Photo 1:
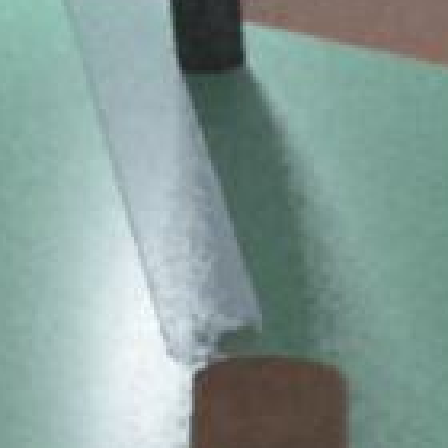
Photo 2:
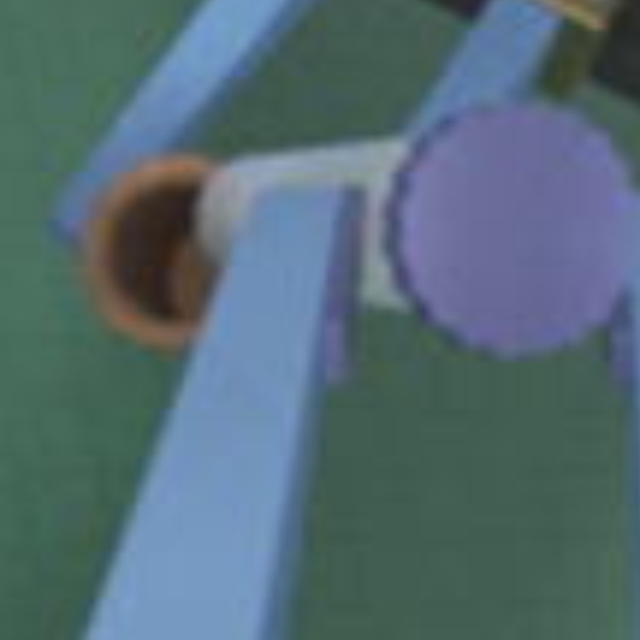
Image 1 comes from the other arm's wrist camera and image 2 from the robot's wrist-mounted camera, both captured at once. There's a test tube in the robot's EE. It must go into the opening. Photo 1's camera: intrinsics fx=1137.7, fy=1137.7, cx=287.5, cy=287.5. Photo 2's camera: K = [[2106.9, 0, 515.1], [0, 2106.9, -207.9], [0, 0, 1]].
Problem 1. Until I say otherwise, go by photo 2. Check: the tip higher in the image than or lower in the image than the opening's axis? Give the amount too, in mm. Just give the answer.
3.3 mm higher
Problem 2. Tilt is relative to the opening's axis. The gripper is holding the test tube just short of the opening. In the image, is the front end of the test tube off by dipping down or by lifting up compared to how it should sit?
up
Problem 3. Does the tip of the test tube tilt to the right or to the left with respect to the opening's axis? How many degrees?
17 degrees left
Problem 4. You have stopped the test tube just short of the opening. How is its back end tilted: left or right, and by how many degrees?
Right, 17°
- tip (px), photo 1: (217, 346)
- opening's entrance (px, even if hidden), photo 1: (268, 379)
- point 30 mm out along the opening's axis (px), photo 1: (270, 184)
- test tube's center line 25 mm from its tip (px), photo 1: (167, 182)
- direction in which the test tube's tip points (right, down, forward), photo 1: [0.30, 0.89, -0.34]
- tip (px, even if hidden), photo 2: (256, 217)
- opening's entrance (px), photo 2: (175, 249)
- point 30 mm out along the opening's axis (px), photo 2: (127, 222)
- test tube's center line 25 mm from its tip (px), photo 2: (299, 218)
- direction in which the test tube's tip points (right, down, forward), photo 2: [-0.29, 0.18, 0.94]
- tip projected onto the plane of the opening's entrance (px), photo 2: (258, 219)
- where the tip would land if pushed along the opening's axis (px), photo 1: (217, 361)
